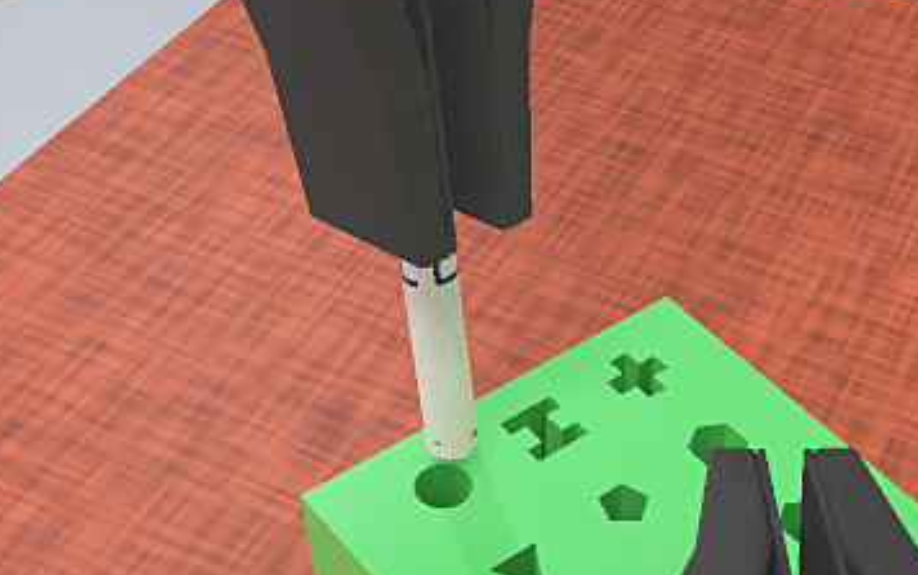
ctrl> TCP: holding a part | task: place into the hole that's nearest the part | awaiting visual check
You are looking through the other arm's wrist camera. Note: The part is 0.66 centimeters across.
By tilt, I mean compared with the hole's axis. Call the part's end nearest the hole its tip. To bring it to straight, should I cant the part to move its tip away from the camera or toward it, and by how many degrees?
Tip away from the camera, 13°
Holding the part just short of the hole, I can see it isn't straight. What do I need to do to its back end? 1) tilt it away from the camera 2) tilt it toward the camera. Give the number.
2
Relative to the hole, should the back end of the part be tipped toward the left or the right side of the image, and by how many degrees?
Toward the right side, 4 degrees
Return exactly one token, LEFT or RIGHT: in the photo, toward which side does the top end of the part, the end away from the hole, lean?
LEFT
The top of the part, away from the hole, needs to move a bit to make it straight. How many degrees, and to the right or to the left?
4° to the right
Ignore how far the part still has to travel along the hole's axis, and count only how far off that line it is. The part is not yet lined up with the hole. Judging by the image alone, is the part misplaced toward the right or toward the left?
Toward the right
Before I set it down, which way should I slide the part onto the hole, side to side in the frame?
Left
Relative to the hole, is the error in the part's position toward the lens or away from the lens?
Away from the lens
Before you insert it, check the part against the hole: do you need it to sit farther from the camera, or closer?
Closer
